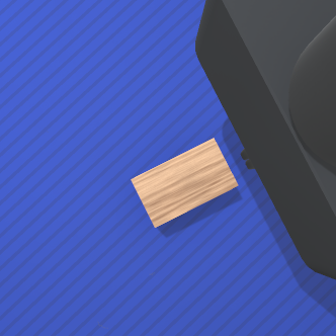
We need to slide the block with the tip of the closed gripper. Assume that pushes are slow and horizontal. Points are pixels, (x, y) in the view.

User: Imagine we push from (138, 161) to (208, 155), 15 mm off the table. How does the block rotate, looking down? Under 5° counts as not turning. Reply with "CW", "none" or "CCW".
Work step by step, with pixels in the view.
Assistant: In the view, it goes mostly right.
The center of mass is at (182, 184).
The push's line passes above the center of mass.
Pushing right, above the center of mass, turns it clockwise.
Answer: CW
